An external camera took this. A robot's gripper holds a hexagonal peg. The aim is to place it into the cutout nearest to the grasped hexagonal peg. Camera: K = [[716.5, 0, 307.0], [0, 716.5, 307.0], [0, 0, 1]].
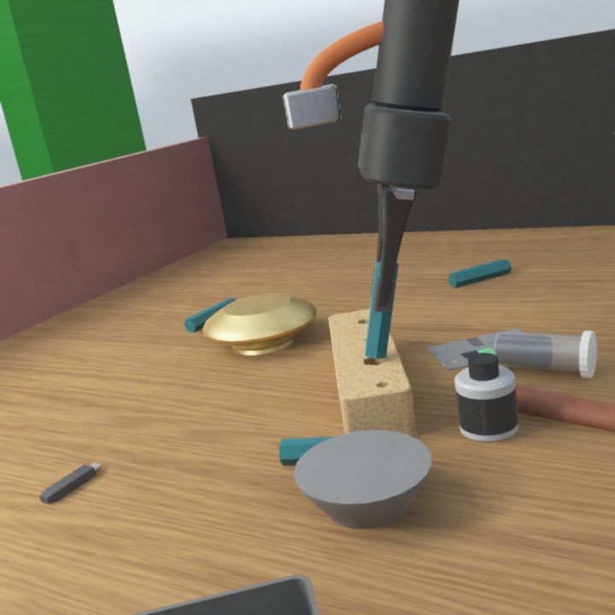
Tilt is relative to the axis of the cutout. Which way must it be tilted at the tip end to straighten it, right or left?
right

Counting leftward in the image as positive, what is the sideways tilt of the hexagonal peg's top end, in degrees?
-15°

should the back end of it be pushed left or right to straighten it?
left

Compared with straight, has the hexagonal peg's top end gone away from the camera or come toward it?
Away

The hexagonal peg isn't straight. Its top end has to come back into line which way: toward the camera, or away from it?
toward
